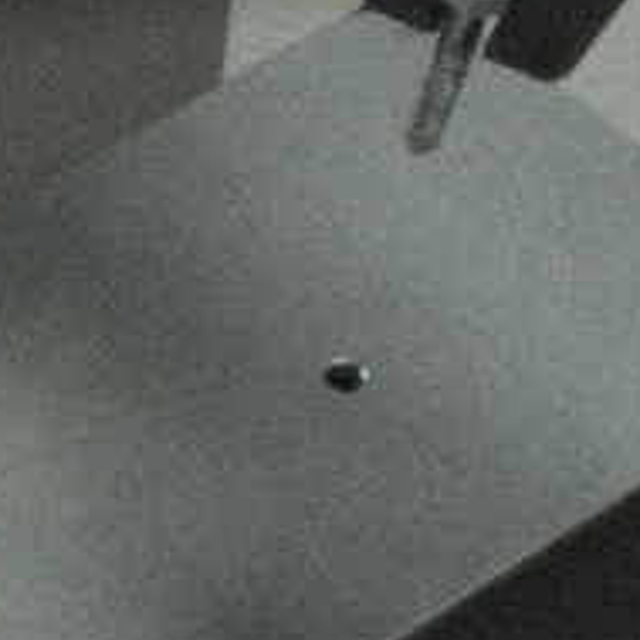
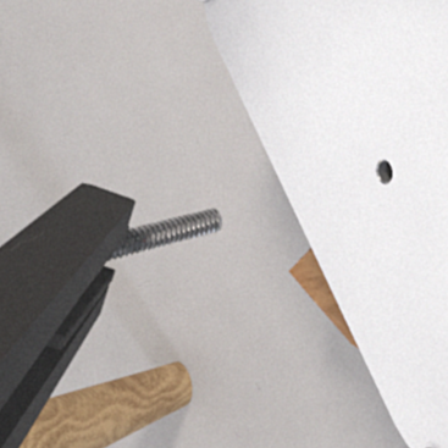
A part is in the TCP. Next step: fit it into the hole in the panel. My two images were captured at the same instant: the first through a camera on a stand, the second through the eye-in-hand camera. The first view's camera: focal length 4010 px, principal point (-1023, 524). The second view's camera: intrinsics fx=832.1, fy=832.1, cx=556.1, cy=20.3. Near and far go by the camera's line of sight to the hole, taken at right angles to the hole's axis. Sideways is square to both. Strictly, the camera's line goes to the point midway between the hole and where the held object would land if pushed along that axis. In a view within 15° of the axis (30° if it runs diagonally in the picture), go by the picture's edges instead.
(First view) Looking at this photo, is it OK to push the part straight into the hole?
Not yet. Tilt the part's rear end 3° to the left and 3° further from the camera, pivoting on its tip. Move the part 0.6 mm to the left and 1.6 mm nearer to the camera. Then guide it straight in.
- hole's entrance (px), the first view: (344, 375)
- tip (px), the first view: (419, 142)
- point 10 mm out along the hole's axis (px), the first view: (362, 315)
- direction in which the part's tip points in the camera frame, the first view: [0.05, 0.57, 0.82]
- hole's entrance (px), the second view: (384, 171)
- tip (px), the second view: (216, 219)
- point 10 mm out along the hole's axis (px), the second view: (342, 181)
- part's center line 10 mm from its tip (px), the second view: (151, 236)
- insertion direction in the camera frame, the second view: [0.60, -0.03, 0.80]
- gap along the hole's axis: 35.9 mm
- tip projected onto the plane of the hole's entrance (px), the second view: (389, 177)
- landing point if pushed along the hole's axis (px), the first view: (352, 367)
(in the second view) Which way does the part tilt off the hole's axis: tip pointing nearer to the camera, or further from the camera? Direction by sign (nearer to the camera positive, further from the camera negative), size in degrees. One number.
4
